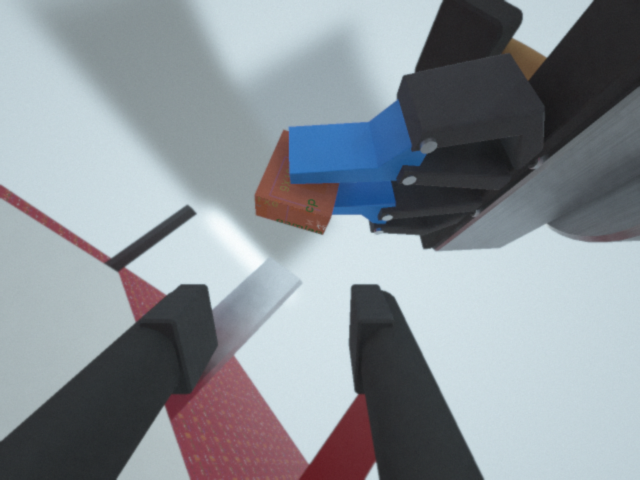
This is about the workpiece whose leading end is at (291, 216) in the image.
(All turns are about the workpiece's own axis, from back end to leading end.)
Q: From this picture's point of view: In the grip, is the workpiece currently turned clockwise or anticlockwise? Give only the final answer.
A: clockwise
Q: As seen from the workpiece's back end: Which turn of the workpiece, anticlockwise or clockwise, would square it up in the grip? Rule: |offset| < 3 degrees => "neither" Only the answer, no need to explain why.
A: clockwise
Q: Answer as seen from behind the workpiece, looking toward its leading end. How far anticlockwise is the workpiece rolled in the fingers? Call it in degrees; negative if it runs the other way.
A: 9
